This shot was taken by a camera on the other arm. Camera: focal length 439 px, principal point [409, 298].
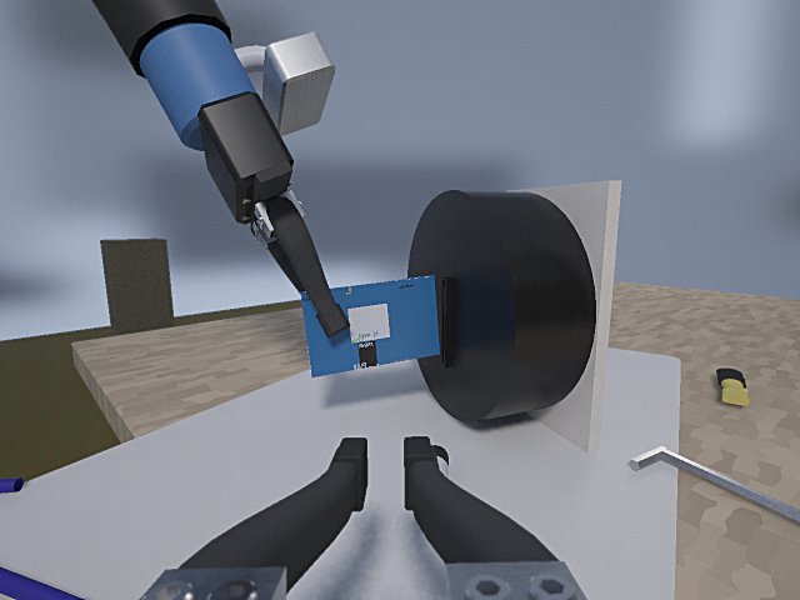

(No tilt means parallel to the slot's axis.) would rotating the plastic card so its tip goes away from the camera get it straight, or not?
yes
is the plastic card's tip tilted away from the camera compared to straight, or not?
no
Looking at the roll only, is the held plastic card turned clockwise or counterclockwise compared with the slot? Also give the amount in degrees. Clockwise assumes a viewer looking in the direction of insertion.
1° counterclockwise
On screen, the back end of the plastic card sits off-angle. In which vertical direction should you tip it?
Up
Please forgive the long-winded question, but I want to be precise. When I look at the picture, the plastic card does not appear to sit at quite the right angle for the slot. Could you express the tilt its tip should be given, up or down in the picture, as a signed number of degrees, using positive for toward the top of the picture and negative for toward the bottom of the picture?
-4°
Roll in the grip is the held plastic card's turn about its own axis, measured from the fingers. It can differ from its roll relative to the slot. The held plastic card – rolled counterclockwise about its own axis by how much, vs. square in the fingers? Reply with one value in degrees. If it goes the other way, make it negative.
-14
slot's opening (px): [442, 323]
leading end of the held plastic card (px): [437, 315]
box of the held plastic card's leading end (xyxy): [434, 277, 439, 352]
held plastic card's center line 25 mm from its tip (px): [401, 320]
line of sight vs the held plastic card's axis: 69°
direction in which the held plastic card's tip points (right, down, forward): [0.95, -0.13, 0.30]
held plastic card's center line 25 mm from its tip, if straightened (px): [402, 318]
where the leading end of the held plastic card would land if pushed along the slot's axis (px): [441, 314]
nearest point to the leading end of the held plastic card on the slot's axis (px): [438, 323]
